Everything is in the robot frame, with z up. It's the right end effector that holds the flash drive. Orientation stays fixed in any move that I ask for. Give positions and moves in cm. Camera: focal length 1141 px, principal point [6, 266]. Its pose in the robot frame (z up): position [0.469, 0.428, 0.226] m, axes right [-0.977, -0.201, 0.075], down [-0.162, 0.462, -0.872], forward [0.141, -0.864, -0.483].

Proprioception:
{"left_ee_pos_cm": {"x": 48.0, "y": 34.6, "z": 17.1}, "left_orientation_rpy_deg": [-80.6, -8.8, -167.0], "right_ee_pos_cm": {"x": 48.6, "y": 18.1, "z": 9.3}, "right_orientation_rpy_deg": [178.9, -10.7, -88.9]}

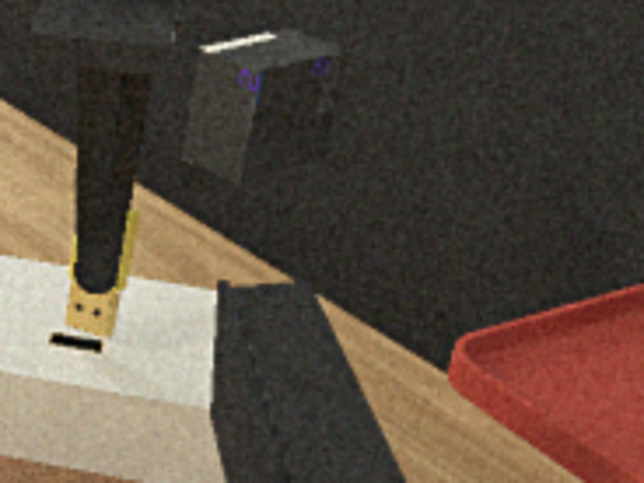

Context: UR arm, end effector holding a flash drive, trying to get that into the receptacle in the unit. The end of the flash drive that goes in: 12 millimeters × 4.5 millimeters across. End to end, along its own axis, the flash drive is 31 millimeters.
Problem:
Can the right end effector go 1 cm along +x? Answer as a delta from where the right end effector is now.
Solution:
{"x": 1.0, "y": 0.0, "z": 0.0}
